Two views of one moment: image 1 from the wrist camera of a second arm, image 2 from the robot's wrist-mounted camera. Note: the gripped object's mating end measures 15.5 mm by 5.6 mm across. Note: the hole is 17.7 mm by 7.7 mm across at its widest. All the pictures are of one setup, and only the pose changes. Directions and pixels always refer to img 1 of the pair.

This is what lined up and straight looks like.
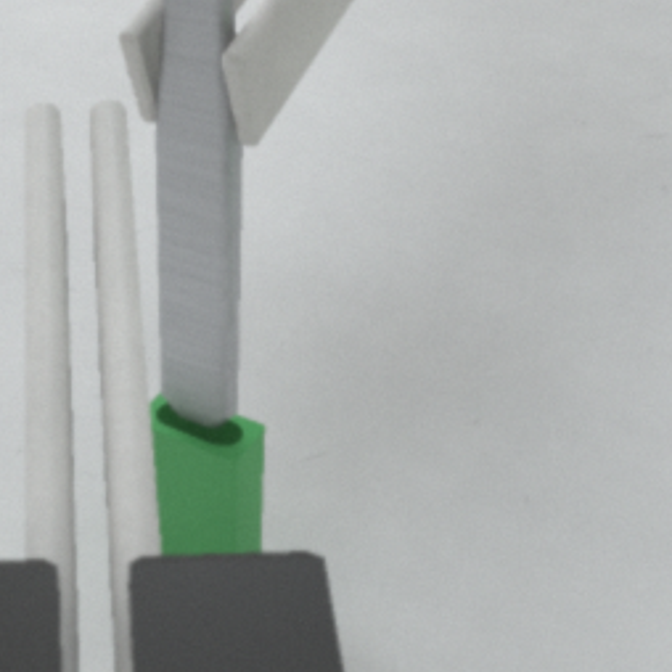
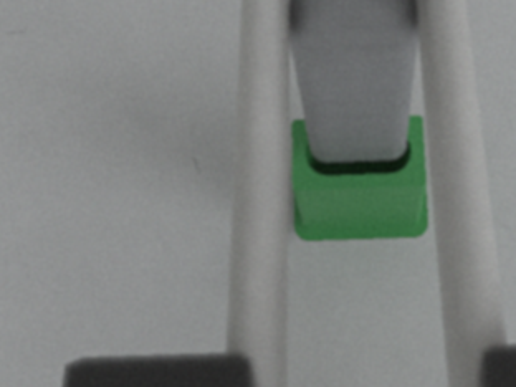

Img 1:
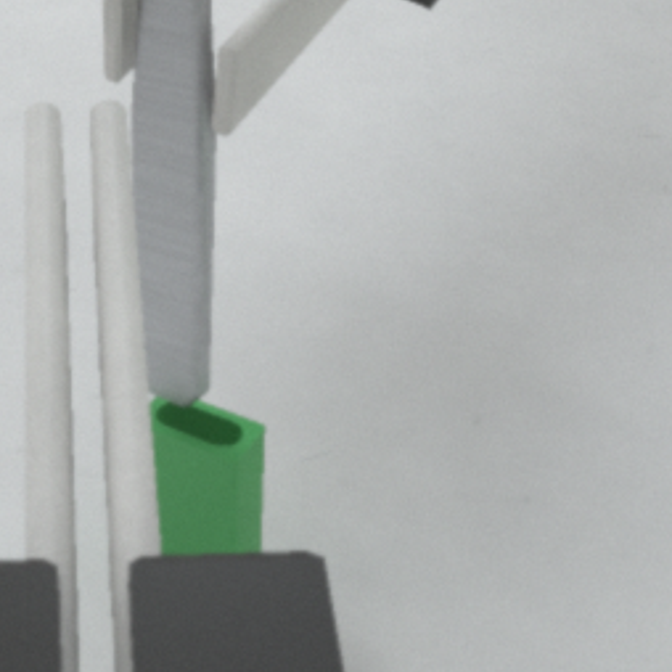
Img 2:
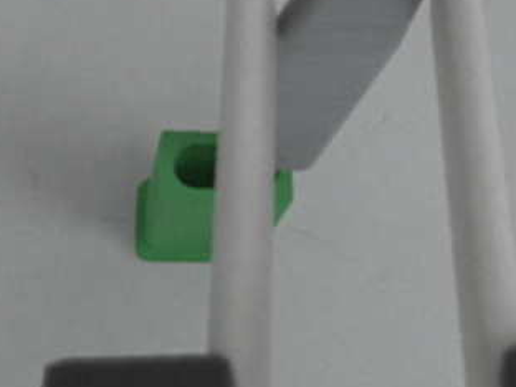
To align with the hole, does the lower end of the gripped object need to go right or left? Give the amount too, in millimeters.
Right, 5 mm

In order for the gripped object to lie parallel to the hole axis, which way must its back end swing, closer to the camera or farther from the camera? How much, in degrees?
Closer, 1 degree

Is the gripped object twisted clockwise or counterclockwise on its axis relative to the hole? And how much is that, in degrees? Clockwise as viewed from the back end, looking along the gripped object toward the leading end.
0 degrees

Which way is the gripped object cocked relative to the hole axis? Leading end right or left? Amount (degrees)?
Left, 1 degree

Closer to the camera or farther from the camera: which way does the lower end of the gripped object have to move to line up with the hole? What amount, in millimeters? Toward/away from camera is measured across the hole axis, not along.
Closer, 3 mm

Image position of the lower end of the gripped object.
(171, 395)

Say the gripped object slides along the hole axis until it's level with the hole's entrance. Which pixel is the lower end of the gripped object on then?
(171, 413)
